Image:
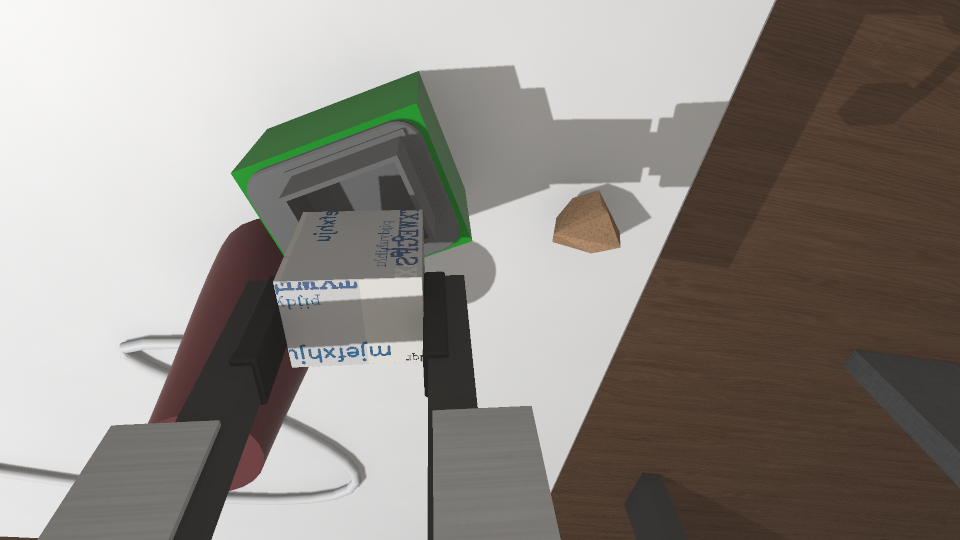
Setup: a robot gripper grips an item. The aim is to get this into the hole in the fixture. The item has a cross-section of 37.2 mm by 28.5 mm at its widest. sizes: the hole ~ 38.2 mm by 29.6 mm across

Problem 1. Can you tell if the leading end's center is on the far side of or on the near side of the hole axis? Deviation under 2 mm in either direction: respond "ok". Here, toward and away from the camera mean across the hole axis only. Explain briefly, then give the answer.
Leading end at [367, 249], hole at [359, 220]
Gap along the axis ≈ 8.6 mm
Pushed straight in, it lands at [370, 237]
Its miss has a component of 14.5 px to the far side
Scale that way ≈ 2.58 px/mm
Offset = 14.5 / 2.58 = 5.6 mm
Answer: Far side
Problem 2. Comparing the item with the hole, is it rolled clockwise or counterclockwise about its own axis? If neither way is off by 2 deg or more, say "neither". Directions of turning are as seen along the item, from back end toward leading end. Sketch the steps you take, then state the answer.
Across its leading end, its midline runs from [310, 251] to [424, 248]
Matched to the hole, that would run from [316, 267] to [419, 231]
So it's rolled about 20° clockwise
Answer: Clockwise
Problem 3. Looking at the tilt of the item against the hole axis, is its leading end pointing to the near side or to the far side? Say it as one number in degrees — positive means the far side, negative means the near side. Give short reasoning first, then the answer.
Leading end at [367, 249]
30 mm back along its center line: [358, 302]
If it were straight, that would be at [357, 302]
The difference has a component of 0.6 px to the near side
At about 2.86 px/mm, that's 0.6 / 2.86 = 0.2 mm
Its back end leans asin(0.2 / 30) = 0° that way
Answer: 0
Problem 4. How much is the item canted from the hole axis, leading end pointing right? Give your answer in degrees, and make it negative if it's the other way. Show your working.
Leading end at [367, 249]
30 mm back along its center line: [358, 302]
If it were straight, that would be at [357, 302]
The difference has a component of 1.0 px right
At about 3.6 px/mm, that's 1.0 / 3.6 = 0.3 mm
Its back end leans asin(0.3 / 30) = 1° that way, so its leading end points left
Answer: -1
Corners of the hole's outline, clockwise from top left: [286, 201], [394, 161], [429, 237], [328, 272]
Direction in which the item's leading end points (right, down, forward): [-0.09, -0.53, 0.84]
